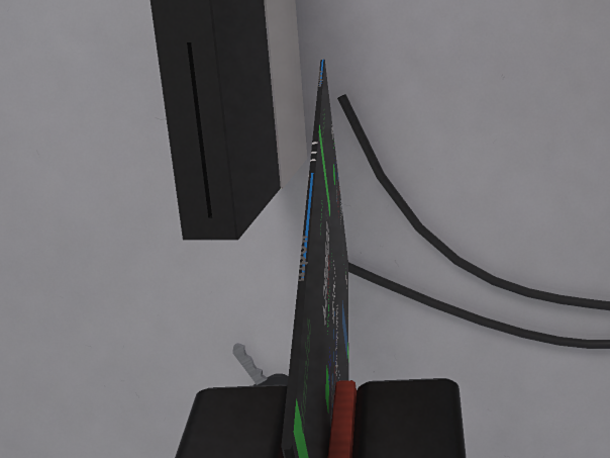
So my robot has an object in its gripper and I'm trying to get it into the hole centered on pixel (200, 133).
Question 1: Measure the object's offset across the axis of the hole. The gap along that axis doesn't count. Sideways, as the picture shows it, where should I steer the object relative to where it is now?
Further left

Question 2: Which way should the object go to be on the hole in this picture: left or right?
left

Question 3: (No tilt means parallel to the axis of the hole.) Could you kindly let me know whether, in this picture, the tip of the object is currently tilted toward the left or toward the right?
The tip is tilted toward the left.

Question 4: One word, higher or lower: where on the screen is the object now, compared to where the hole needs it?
higher

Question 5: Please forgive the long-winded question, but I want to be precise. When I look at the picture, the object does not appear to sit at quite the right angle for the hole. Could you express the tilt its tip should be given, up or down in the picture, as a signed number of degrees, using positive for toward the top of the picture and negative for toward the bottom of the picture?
-14°

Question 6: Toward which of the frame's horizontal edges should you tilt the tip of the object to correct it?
Toward the bottom edge

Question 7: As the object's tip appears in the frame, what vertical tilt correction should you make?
Tip tilted down
